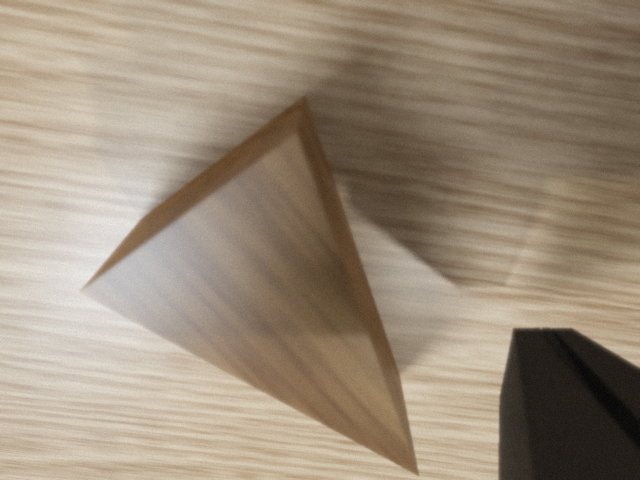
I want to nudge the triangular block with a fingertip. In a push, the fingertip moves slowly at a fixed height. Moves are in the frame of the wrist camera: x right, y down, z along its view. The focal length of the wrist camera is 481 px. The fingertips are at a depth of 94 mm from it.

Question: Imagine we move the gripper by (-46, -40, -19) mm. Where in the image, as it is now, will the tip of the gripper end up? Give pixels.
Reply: (290, 139)

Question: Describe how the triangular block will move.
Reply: It slides, and turns counterclockwise by about 15° (seen from above).
